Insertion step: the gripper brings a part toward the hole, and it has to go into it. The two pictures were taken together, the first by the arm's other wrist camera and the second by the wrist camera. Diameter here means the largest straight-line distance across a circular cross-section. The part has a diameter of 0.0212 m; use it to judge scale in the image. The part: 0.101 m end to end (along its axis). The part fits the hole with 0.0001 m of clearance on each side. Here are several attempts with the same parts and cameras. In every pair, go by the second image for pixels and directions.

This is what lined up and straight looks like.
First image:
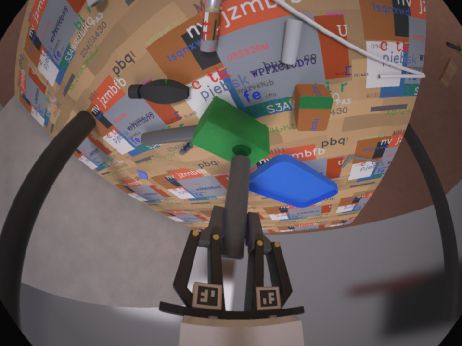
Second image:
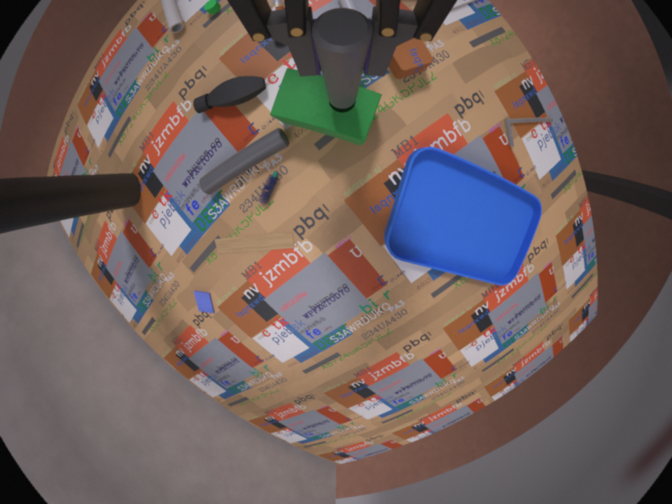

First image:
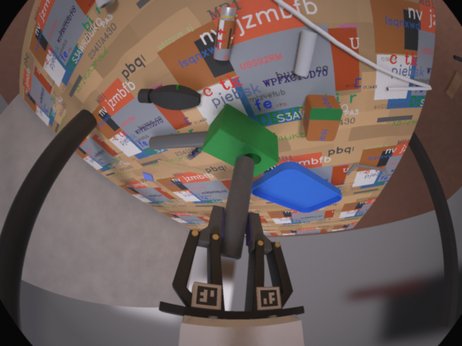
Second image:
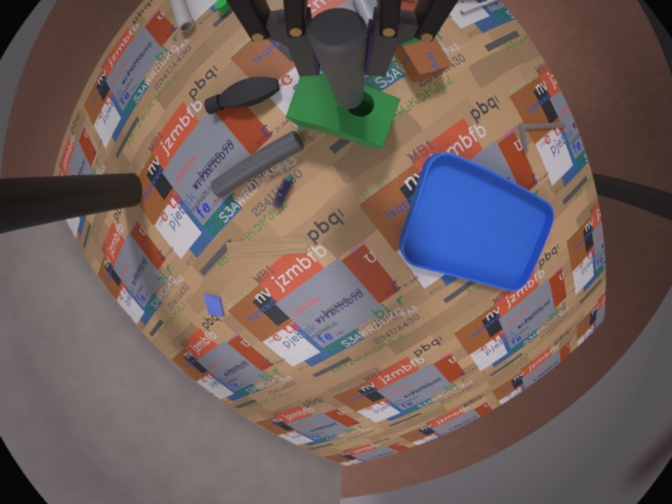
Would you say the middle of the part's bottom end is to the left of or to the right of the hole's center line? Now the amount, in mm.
Left, 8.6 mm
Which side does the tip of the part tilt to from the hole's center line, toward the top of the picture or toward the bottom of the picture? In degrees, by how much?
0°
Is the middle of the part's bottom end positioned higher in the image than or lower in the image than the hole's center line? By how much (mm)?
Higher, 4.0 mm

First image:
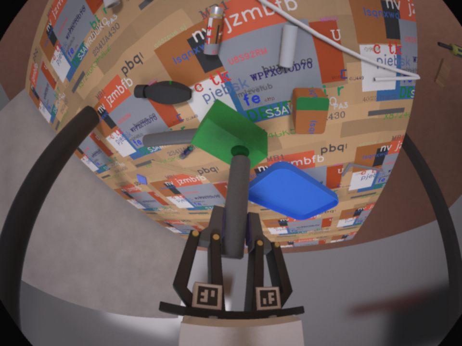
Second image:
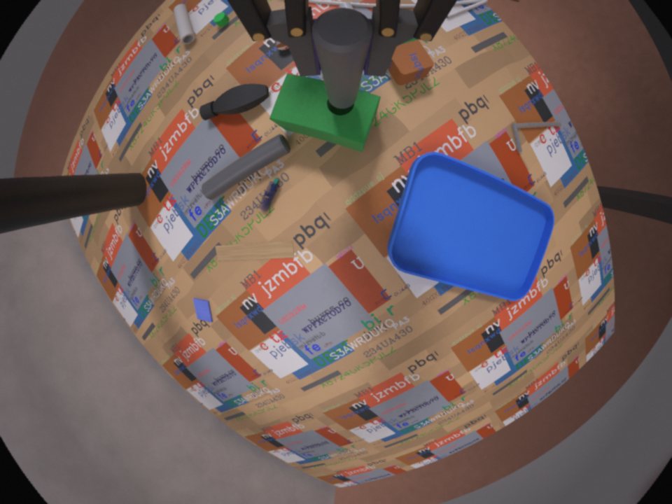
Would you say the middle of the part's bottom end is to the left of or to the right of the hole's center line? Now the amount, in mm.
Right, 2.4 mm
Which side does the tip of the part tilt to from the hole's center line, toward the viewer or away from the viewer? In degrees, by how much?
Away, 6°
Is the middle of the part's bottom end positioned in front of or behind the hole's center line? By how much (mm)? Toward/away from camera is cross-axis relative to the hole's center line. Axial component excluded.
Behind, 1.0 mm

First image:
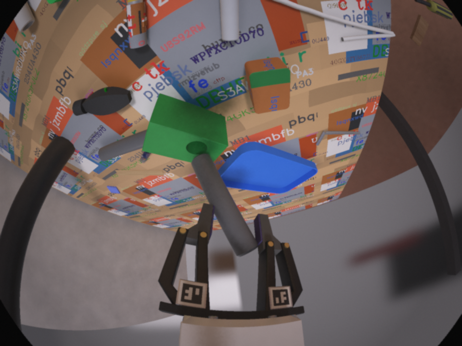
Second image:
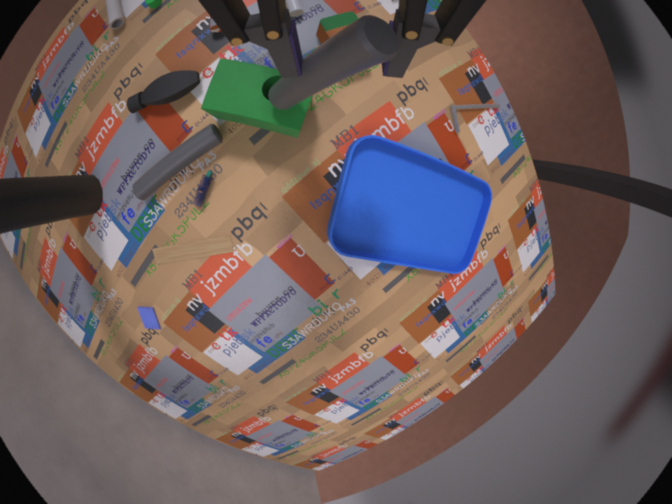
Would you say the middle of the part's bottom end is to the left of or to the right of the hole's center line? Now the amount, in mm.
Right, 3.4 mm
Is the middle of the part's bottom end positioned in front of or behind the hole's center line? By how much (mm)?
In front, 9.3 mm

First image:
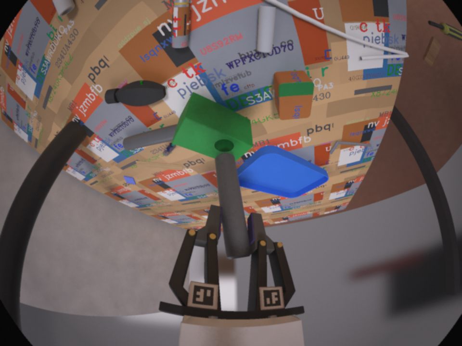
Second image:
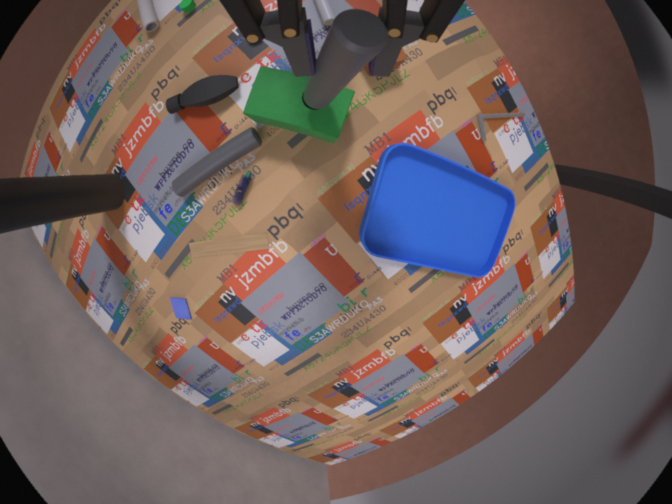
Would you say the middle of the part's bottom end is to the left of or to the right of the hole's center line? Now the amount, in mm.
Right, 1.5 mm
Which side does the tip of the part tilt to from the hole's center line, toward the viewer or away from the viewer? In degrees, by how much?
Toward, 1°
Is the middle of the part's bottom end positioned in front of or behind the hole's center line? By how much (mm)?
In front, 2.9 mm
